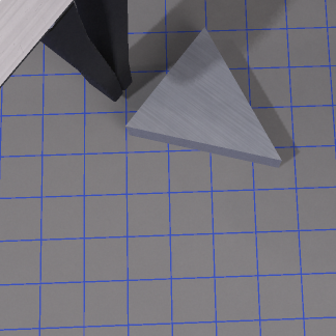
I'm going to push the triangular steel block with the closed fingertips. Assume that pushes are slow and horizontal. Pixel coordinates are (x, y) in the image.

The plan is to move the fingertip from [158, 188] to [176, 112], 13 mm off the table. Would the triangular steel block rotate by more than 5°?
Yes.

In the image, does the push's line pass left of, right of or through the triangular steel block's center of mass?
Left of it

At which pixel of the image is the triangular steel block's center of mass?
[204, 108]

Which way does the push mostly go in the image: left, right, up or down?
up
